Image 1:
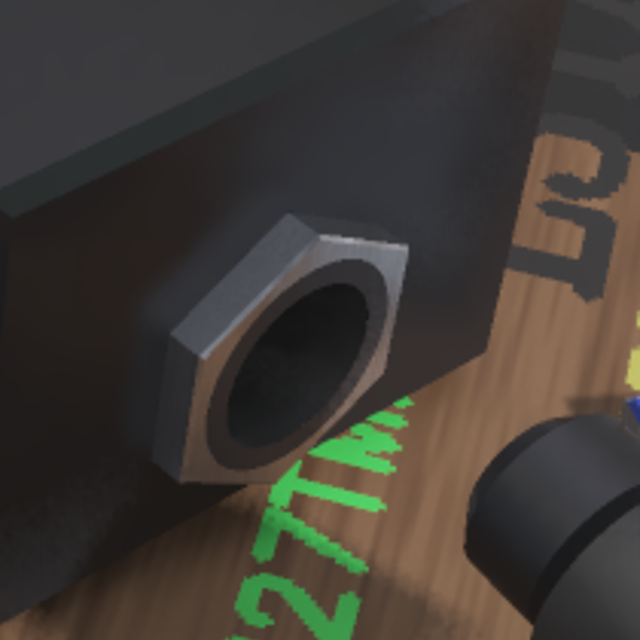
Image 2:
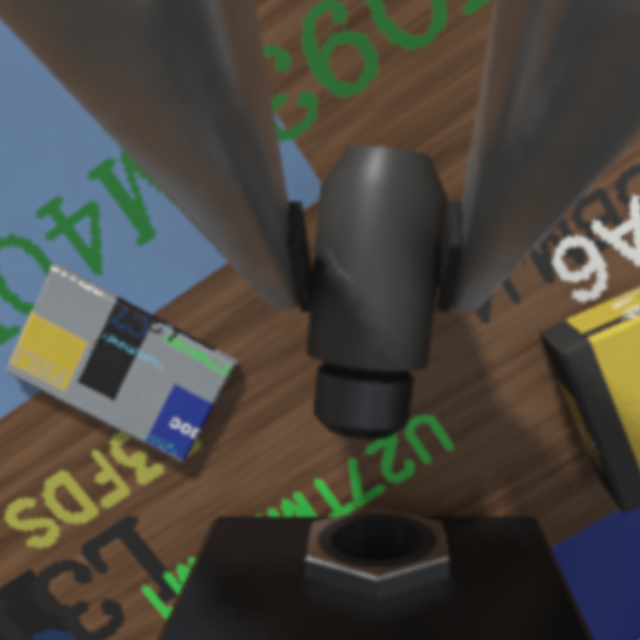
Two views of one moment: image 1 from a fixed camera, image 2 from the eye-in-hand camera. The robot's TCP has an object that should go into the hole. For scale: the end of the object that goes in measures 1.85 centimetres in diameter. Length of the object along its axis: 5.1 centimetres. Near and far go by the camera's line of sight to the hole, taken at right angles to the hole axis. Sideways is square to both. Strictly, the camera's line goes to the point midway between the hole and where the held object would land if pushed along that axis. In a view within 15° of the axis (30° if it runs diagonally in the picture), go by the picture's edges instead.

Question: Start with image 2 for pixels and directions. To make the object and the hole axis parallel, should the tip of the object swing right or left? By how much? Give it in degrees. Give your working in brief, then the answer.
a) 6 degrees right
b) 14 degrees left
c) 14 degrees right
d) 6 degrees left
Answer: Tip at (359, 430)
50 mm back along its center line: (387, 159)
If it were straight, that would be at (358, 156)
The difference has a component of 29.7 px right
At about 5.69 px/mm, that's 29.7 / 5.69 = 5.2 mm
Its back end leans asin(5.2 / 50) = 6° that way, so its tip points left
Answer: a

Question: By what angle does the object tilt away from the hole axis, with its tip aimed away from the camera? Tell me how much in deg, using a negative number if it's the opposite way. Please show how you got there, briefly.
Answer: If it were straight, the object would be seen about 71° from end-on
It's seen about 75° from end-on
Its back end leans 75 - 71 = 4° away from the camera, so its tip points toward the camera
Answer: -4

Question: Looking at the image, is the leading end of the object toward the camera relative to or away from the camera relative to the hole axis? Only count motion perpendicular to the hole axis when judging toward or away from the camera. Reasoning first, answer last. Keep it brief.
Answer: Image 2: tip at (359, 430), hole at (377, 538)
Image 1: tip at (523, 471), hole at (297, 365)
Let g be the gap along the axis, d the offset away from image 2's camera, and s the offset to the right in image 2
s ≈ -3.4 mm
In image 2 it looks 20.4 mm out along the axis: 0.89 g + 0.45 d + 0.01 s = 20.4
In image 1 it looks -4.8 mm across the axis (down is positive): 0.67 d + 0.74 s = -4.8
Solving: g = 24.7 mm, d = -3.4 mm
Answer: toward

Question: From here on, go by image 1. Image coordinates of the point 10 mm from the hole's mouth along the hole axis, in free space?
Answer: (374, 424)

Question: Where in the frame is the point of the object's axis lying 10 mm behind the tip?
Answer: (600, 546)

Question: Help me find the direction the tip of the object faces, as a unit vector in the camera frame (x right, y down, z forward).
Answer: [-0.49, -0.58, 0.65]

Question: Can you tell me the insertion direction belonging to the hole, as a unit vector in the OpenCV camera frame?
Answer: [-0.58, -0.49, 0.65]

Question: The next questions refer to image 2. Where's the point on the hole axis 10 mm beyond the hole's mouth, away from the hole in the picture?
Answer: (377, 493)

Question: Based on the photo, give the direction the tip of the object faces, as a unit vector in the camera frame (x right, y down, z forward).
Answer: [-0.10, 0.97, 0.21]

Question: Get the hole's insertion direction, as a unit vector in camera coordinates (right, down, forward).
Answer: [0.00, 0.96, 0.28]

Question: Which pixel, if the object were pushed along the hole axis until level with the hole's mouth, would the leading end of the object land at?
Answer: (360, 546)

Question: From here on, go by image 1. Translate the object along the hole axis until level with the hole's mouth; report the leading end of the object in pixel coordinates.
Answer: (327, 326)

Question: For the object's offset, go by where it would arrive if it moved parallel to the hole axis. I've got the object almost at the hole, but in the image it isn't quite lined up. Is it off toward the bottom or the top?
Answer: top

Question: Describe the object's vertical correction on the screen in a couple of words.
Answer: Move it down

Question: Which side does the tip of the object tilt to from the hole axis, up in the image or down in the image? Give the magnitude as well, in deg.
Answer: up, 7 degrees

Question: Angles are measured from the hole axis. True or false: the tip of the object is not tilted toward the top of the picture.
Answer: False
